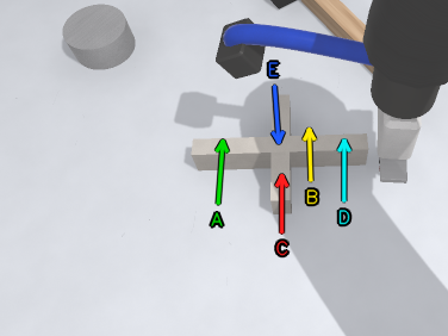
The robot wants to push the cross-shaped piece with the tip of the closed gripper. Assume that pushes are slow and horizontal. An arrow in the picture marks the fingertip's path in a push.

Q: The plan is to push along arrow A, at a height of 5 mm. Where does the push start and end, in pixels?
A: From (218, 203) to (222, 141)

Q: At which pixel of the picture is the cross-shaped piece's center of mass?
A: (281, 152)

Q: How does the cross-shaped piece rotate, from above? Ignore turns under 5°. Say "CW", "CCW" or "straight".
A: CW
